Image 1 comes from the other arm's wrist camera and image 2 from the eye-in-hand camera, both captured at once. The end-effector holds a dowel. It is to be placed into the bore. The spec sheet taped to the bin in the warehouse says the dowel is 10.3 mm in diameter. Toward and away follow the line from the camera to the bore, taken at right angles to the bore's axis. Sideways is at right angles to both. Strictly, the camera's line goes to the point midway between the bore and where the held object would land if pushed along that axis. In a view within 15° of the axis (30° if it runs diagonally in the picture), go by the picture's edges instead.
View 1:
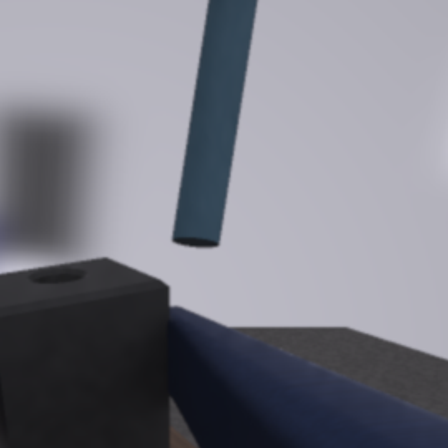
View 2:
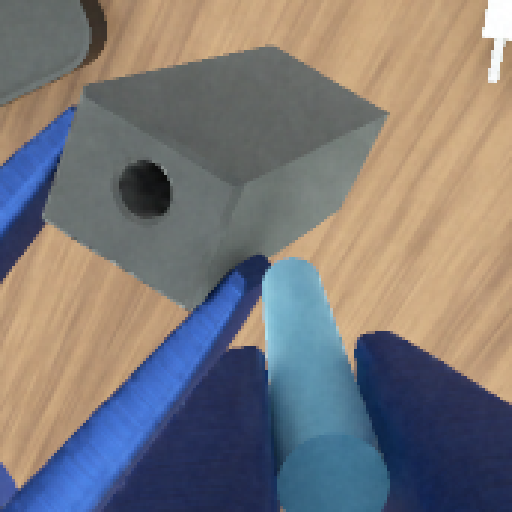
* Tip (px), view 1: (195,242)
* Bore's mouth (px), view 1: (57,275)
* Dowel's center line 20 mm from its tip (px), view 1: (209,150)
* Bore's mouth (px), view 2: (142,191)
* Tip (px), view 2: (291,287)
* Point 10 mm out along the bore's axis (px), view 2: (113,203)
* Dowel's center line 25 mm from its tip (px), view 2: (299,323)
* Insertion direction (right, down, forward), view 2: [0.39, -0.40, 0.83]
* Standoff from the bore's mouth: 2 mm
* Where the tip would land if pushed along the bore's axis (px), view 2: (296,284)
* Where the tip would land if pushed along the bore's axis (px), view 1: (195,252)
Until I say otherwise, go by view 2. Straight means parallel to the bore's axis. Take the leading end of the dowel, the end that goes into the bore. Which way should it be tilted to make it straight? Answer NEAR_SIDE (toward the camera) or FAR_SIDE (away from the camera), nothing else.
NEAR_SIDE
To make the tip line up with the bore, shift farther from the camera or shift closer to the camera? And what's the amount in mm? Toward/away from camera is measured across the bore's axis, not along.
18 mm farther
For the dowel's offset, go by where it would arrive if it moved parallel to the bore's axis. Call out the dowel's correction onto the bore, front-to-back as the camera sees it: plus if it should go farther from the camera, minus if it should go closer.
+18 mm
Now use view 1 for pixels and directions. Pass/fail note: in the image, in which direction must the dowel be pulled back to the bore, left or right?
Left
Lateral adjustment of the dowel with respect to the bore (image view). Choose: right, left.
Left
